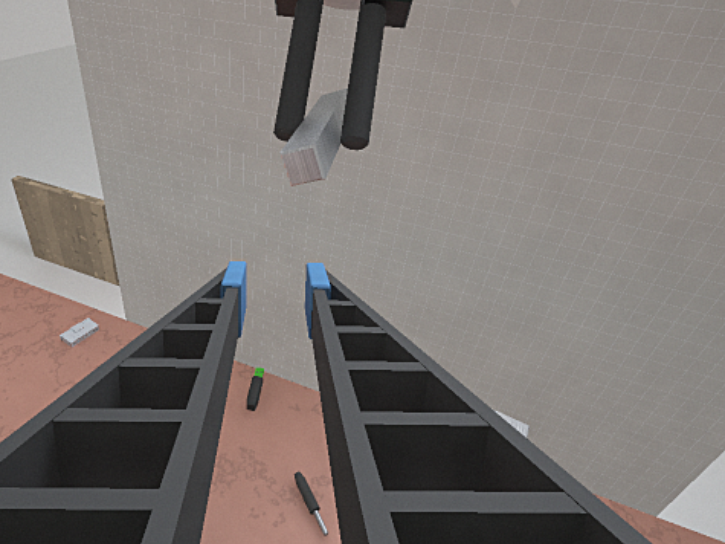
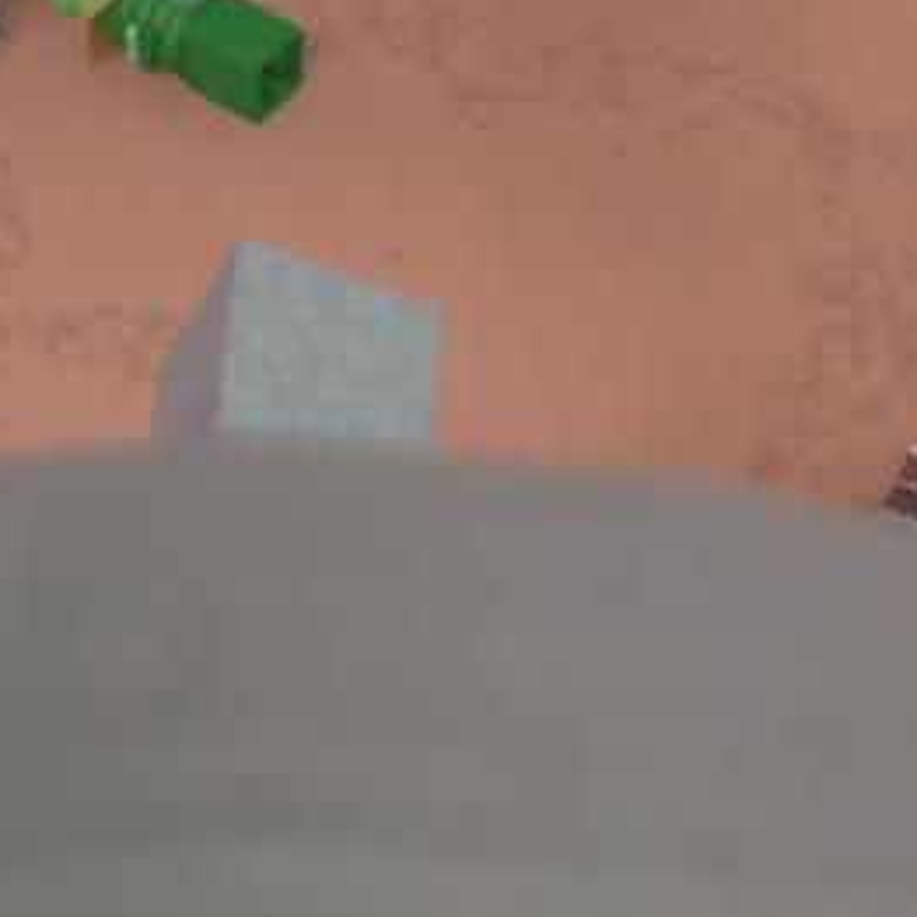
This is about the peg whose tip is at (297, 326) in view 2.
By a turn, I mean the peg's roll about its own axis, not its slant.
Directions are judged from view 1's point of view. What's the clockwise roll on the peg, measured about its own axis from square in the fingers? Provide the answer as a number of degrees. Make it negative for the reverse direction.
-23
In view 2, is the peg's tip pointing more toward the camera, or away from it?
away
